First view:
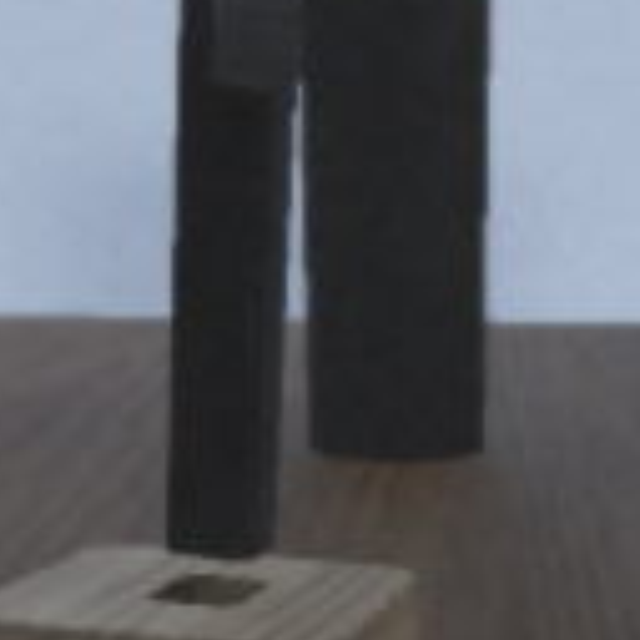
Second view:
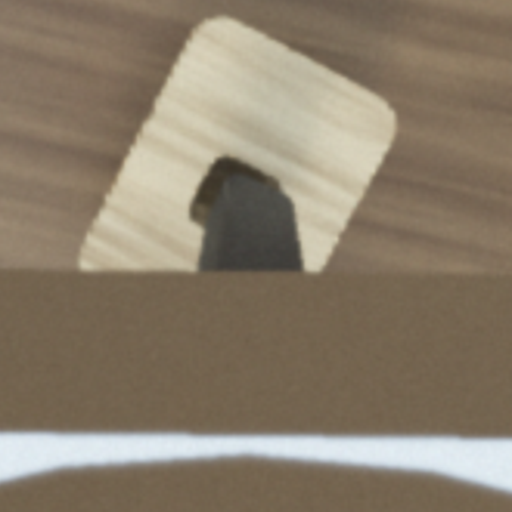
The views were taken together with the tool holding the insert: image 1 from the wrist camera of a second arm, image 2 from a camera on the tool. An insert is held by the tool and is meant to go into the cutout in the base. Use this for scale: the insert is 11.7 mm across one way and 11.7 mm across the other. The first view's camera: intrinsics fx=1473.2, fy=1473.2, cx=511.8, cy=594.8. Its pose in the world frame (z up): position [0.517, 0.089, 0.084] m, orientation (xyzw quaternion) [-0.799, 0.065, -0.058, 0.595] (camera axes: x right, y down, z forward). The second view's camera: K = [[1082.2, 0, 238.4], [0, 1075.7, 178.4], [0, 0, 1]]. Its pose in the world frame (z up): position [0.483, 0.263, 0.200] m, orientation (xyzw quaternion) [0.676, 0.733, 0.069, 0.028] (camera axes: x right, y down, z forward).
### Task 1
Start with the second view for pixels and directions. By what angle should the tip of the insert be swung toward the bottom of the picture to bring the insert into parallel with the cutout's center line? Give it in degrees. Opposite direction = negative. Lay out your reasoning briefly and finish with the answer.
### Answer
Tip at [249, 217]
20 mm back along its center line: [248, 253]
If it were straight, that would be at [257, 243]
The difference has a component of 10.0 px toward the bottom of the picture
At about 7.12 px/mm, that's 10.0 / 7.12 = 1.4 mm
Its rear end leans asin(1.4 / 20) = 4° that way, so its tip points toward the top of the picture
Final answer: 4
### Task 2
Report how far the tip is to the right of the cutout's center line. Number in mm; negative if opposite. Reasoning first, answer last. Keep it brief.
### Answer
Tip at [249, 217], cutout at [235, 201]
Gap along the axis ≈ 5.3 mm
Pushed straight in, it lands at [247, 212]
Its miss has a component of 11.9 px to the right
Scale that way ≈ 6.24 px/mm
Offset = 11.9 / 6.24 = 1.9 mm
Final answer: 1.9
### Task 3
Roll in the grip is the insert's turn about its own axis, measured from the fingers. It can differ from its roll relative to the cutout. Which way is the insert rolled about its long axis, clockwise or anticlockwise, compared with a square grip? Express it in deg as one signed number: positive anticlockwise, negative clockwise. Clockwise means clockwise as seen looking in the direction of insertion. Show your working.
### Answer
Across its tip, its midline runs from [214, 202] to [283, 233]
Square in the fingers, that would run from [211, 217] to [286, 218]
So it's rolled about 24° clockwise
Final answer: -24
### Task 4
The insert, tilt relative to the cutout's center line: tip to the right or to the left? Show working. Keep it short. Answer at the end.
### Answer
Tip at [249, 217]
20 mm back along its center line: [248, 253]
If it were straight, that would be at [257, 243]
The difference has a component of 9.2 px to the left
At about 7.28 px/mm, that's 9.2 / 7.28 = 1.3 mm
Its rear end leans asin(1.3 / 20) = 4° that way, so its tip points to the right
Final answer: right
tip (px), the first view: [221, 545]
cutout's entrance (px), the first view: [210, 590]
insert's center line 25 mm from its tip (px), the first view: [228, 351]
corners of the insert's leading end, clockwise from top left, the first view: [159, 551], [194, 526], [279, 539], [249, 565]
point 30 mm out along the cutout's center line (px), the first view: [199, 353]
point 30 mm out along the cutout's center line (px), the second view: [246, 238]
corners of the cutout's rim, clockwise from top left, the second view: [219, 150], [287, 185], [251, 252], [183, 218]
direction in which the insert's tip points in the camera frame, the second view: [0.01, -0.21, 0.98]
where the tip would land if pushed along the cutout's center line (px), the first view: [222, 585]
